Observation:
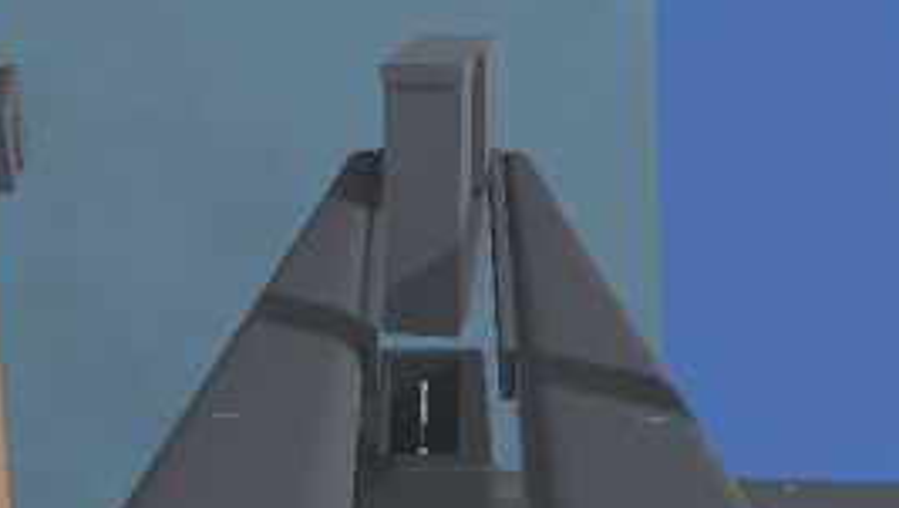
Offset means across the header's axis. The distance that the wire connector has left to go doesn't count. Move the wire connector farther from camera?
No
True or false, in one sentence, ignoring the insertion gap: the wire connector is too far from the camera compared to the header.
True, it is too far from the camera.
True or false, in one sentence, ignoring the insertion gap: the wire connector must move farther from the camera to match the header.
False, it must not move farther from the camera.
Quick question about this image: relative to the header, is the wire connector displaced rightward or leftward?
It's displaced rightward.
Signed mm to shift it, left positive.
1.7 mm
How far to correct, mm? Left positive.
1.7 mm
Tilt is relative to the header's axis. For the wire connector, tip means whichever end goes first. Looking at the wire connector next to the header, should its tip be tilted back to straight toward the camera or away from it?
Its tip should be tilted back away from the camera.
